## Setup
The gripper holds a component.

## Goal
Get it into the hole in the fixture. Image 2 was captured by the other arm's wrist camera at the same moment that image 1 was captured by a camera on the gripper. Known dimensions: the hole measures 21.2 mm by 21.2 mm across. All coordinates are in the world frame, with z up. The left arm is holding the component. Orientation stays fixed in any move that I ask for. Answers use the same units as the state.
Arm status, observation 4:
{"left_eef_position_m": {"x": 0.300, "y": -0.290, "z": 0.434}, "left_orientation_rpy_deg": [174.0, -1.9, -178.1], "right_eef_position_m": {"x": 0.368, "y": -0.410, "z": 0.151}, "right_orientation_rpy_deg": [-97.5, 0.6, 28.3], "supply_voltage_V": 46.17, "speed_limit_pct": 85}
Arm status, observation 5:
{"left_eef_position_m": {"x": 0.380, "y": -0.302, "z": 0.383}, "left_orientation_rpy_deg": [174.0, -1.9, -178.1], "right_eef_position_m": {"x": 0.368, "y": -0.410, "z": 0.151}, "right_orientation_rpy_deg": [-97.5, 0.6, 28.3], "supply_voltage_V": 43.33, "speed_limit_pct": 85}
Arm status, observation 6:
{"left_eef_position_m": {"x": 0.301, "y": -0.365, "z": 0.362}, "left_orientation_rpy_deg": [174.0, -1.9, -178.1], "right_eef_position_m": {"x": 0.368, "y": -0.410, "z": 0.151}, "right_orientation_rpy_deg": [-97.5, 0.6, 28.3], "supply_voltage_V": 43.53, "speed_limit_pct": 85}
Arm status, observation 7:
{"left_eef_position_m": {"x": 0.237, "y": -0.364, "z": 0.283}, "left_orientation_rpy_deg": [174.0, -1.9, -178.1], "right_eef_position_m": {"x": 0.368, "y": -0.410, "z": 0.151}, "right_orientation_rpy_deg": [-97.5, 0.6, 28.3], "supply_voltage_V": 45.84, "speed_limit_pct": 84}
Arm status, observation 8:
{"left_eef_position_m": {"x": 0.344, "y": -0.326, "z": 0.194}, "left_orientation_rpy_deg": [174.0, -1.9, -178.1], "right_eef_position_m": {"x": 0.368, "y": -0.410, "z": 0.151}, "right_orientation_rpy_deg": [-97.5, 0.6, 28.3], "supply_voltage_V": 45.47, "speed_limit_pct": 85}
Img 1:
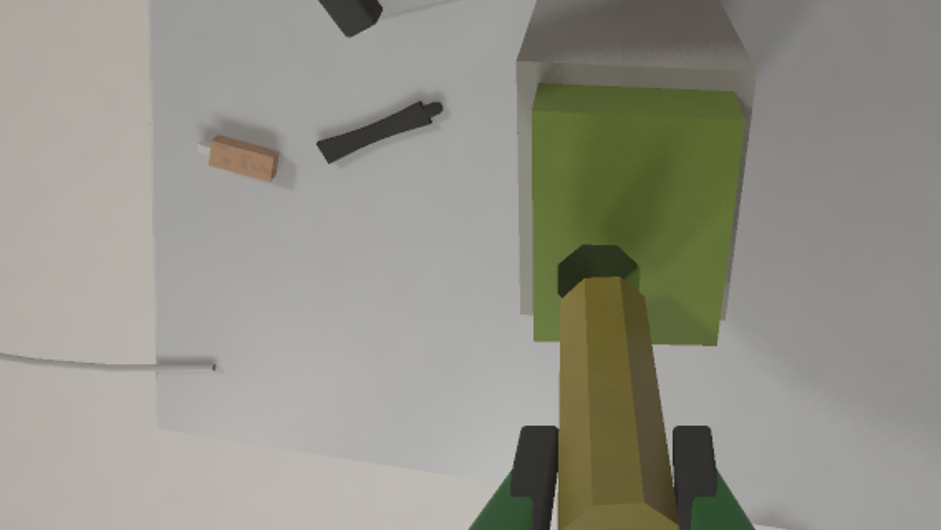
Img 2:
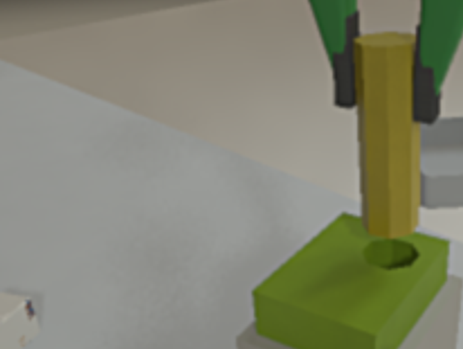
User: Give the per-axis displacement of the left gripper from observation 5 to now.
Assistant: {"x": -0.036, "y": -0.024, "z": -0.189}
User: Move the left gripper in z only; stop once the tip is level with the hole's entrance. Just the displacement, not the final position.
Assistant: {"x": 0.000, "y": 0.000, "z": -0.012}
